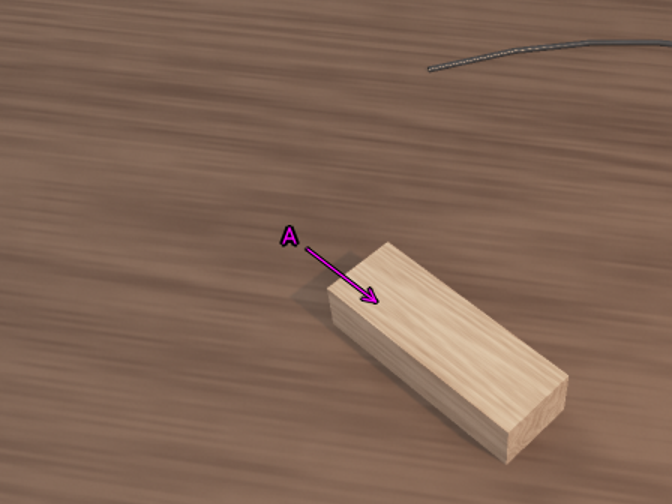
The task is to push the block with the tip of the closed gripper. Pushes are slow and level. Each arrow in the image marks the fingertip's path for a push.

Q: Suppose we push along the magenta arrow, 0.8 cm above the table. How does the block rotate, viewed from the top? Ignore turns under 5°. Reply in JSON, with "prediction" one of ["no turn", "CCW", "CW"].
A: {"prediction": "no turn"}
